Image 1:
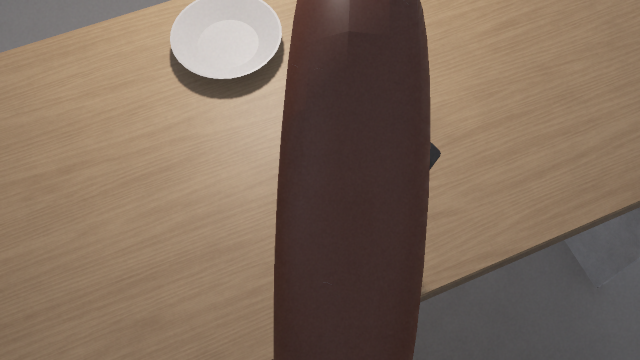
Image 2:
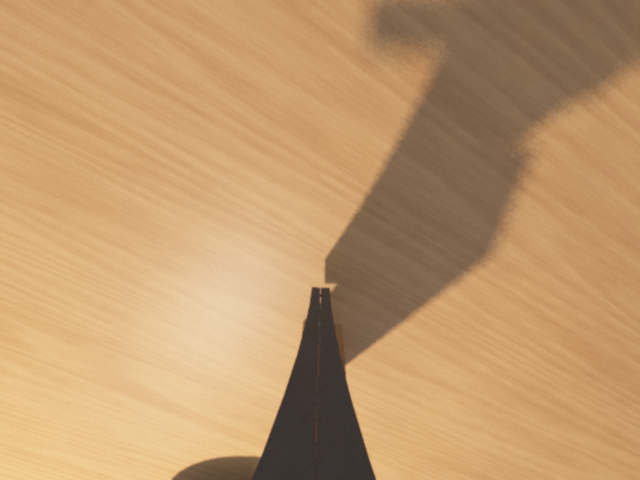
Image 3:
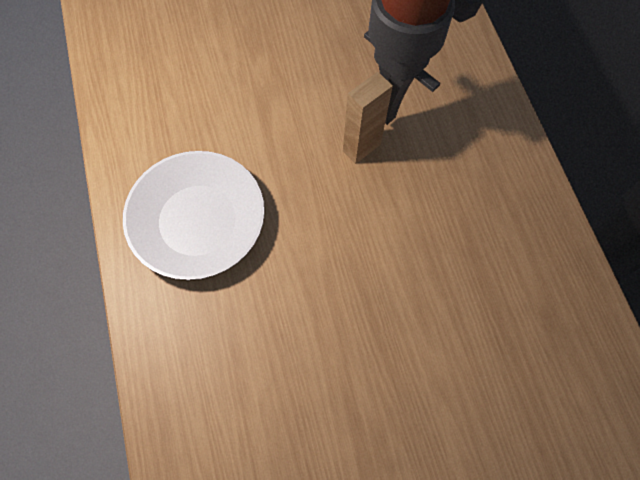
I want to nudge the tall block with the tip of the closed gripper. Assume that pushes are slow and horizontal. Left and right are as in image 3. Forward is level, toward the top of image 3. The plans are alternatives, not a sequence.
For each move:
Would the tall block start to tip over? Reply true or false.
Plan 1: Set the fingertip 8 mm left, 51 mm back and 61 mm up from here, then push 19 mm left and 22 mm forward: true
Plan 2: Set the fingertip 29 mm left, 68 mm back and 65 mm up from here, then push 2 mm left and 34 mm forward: true
